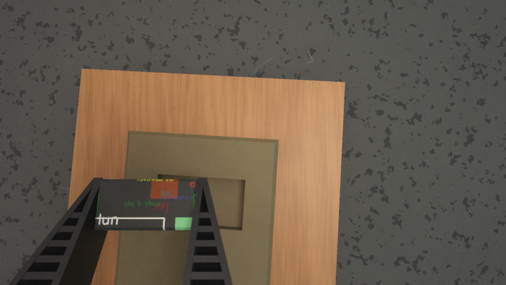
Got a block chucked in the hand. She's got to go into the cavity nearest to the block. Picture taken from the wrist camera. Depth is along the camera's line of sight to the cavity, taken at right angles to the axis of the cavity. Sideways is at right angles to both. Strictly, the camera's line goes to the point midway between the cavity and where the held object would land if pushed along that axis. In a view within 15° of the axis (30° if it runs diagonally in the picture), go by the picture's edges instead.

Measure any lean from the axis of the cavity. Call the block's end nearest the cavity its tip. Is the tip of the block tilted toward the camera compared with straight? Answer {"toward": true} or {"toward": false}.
{"toward": false}

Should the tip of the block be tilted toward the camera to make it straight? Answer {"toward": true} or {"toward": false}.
{"toward": true}

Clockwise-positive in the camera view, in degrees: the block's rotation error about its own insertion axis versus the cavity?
-4°

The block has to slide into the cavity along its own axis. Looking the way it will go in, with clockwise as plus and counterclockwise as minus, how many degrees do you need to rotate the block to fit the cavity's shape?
+4°

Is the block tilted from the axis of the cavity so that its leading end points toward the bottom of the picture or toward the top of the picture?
Down

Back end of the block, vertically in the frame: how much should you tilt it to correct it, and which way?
9°, down

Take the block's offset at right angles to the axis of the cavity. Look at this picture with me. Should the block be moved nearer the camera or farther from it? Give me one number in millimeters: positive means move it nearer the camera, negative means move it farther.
+12.9 mm

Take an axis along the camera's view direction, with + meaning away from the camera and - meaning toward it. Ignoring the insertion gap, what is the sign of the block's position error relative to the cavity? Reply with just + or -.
+

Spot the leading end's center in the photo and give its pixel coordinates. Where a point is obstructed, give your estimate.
[163, 208]

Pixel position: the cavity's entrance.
[199, 201]

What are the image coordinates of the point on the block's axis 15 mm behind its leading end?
[152, 205]

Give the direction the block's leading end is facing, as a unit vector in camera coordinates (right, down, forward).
[0.00, 0.26, 0.97]

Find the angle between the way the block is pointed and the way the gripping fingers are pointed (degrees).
61°

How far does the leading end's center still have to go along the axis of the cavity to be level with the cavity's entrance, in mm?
Unclear from nearly end-on: probably 0 to 14 mm. A side view would settle it.

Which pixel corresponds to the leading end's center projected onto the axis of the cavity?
[195, 204]
